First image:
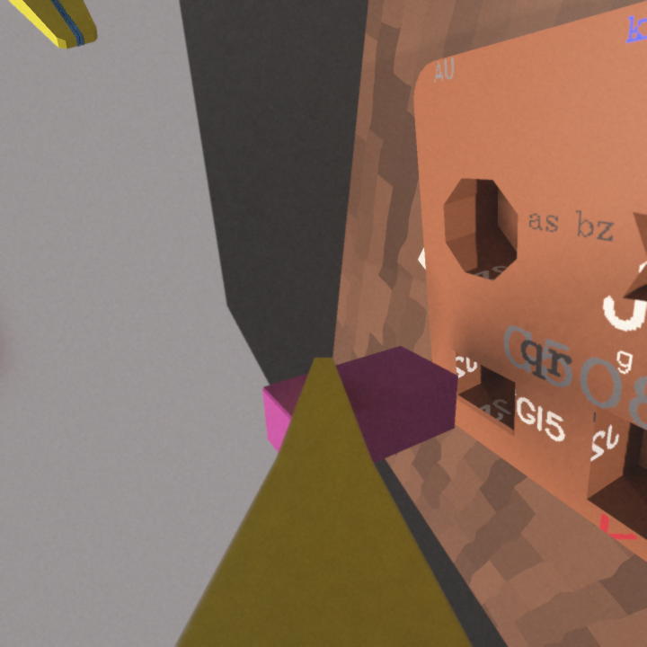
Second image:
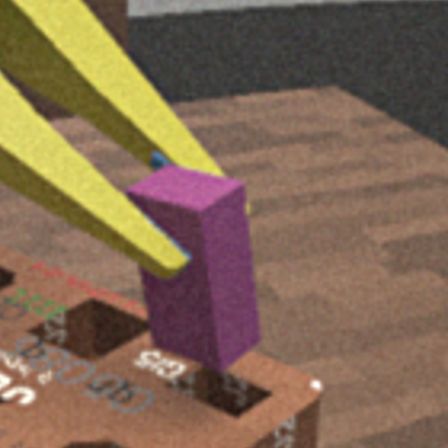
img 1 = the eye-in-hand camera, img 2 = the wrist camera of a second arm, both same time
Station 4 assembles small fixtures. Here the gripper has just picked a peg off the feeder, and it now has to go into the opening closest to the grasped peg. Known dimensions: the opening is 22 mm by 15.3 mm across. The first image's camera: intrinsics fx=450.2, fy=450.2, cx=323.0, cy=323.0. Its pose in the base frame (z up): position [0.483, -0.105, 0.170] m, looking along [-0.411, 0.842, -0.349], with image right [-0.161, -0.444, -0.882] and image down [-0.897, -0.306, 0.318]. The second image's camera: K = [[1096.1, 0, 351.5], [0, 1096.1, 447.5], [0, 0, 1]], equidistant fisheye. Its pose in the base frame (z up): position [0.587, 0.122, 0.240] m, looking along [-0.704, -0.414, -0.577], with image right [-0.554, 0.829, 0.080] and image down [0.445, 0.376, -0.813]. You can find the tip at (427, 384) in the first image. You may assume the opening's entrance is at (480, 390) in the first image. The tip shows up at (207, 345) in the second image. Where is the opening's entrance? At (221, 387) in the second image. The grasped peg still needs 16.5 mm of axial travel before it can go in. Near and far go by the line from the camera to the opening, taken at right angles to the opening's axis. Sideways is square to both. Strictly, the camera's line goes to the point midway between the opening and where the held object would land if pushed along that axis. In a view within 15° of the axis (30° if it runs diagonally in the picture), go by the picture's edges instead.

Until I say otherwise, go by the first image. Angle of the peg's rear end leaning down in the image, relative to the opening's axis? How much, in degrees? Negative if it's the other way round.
-3
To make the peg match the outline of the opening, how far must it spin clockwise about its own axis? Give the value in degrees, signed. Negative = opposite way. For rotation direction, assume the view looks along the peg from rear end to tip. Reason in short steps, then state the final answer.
Across its tip, its midline runs from (426, 407) to (428, 360)
Matched to the opening, that would run from (426, 407) to (428, 360)
So it's rolled about 0°
Final answer: 0
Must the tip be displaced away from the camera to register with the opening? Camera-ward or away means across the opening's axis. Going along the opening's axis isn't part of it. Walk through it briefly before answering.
The first image: tip at (427, 384), opening at (480, 390)
The second image: tip at (207, 345), opening at (221, 387)
Let g be the gap along the axis, d the offset away from the first image's camera, and s the offset downward in the first image
s ≈ -7.5 mm
In the first image it looks 11.1 mm out along the axis: 0.82 g + 0.57 d + 0.02 s = 11.1
In the second image it looks -3.7 mm across the axis (right is positive): 1.0 d - 0.04 s = -3.7
Solving: g = 16.5 mm, d = -4.0 mm
Final answer: yes
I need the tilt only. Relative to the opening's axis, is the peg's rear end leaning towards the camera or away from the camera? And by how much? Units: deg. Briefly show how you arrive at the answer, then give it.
If it were straight, the peg would be seen about 60° from end-on
It's seen about 53° from end-on
Its rear end leans 60 - 53 = 7° towards the camera, so its tip points away from the camera
Final answer: towards, 7 deg
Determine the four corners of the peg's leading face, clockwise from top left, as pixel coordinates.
(403, 347), (458, 376), (454, 425), (402, 391)
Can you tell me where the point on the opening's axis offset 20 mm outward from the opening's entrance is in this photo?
(423, 418)
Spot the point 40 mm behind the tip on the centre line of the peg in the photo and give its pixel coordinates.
(291, 433)
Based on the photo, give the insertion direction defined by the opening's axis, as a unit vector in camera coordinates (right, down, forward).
[0.88, -0.32, 0.35]
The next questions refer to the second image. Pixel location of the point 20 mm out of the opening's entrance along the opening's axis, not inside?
(223, 316)
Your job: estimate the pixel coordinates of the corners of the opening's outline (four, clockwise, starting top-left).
(168, 384), (207, 360), (275, 390), (236, 416)
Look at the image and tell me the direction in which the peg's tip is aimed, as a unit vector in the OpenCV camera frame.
[0.04, 0.77, 0.64]
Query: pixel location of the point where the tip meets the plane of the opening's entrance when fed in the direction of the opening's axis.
(206, 403)
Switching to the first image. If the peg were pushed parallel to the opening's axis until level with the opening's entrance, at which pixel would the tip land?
(475, 362)
